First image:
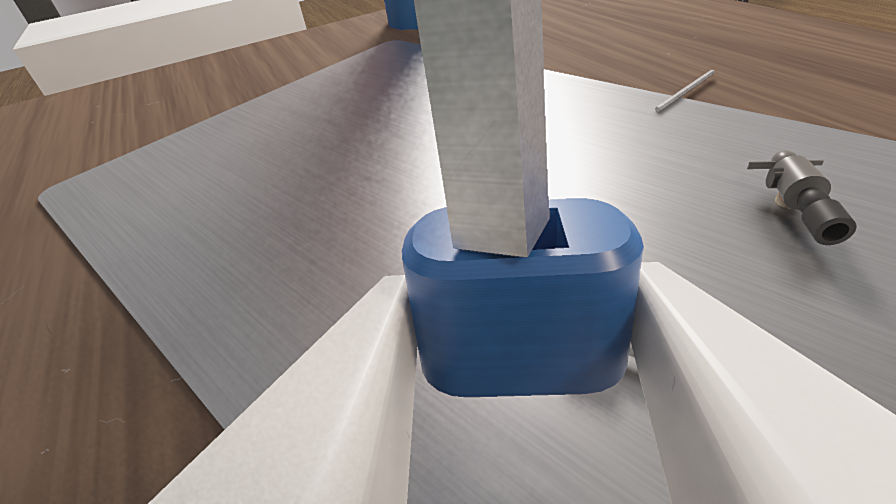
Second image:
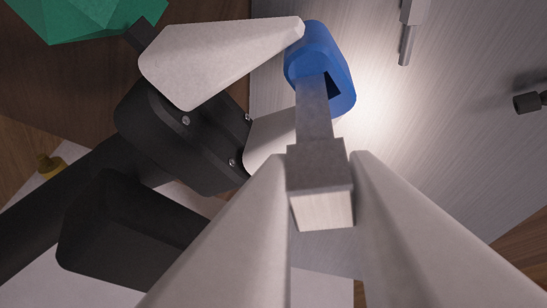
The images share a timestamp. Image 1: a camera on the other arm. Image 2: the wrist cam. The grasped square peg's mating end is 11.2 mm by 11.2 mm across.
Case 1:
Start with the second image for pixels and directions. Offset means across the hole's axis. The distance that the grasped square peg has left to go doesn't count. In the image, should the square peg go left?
No
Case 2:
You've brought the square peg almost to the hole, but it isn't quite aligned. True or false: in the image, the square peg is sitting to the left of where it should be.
True
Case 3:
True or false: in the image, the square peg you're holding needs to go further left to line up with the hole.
False
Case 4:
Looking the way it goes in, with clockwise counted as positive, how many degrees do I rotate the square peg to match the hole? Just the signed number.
-22.1
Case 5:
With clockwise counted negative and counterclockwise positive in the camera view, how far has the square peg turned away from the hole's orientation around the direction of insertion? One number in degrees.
-22.1°
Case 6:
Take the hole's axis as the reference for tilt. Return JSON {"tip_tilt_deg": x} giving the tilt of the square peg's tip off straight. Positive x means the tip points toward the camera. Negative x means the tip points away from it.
{"tip_tilt_deg": -2.8}
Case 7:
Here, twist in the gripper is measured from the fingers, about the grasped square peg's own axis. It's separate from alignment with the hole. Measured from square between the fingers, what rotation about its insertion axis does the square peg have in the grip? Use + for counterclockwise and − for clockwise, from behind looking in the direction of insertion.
7.4°
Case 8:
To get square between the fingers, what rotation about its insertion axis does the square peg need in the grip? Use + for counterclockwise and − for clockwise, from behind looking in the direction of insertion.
-7.4°
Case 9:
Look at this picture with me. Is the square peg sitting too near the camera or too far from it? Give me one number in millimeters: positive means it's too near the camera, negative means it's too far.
+2 mm
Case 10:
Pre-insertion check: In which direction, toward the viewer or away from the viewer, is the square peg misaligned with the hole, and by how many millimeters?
Toward the viewer, 2 mm
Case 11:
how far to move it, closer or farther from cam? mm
farther, 2 mm
